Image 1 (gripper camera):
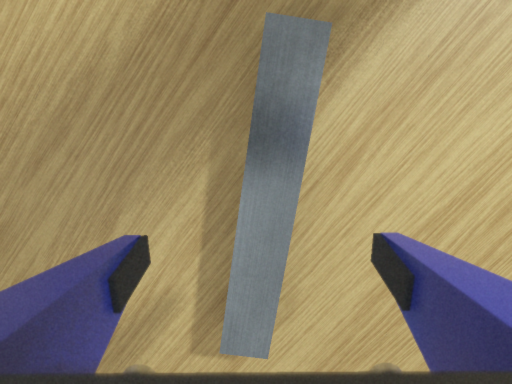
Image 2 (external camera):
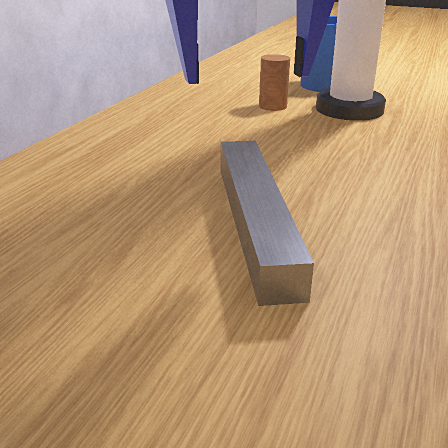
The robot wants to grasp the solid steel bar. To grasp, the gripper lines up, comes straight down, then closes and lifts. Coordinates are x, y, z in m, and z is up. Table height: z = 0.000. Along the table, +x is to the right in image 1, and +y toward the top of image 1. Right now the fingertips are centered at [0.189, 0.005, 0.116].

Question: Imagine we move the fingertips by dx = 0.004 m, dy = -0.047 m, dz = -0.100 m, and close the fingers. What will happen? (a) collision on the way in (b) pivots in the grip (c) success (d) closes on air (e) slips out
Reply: b
